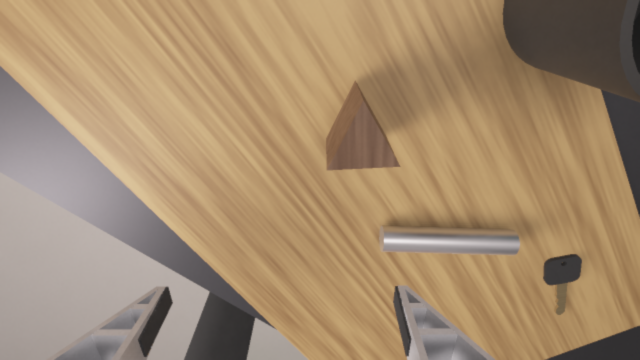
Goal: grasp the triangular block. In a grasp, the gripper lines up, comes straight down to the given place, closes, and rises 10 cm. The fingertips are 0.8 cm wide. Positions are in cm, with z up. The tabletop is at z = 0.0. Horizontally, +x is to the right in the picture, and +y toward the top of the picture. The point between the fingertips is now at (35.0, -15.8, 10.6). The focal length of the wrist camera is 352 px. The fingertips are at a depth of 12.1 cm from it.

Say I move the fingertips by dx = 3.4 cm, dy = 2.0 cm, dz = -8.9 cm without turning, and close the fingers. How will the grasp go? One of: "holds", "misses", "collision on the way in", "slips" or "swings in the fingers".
holds

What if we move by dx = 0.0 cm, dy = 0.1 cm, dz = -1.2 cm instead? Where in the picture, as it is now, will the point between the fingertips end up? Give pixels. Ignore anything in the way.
(285, 270)

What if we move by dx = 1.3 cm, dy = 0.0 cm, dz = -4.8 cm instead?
(321, 217)

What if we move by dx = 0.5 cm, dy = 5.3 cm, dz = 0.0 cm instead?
(290, 152)

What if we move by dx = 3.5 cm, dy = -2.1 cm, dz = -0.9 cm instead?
(375, 318)
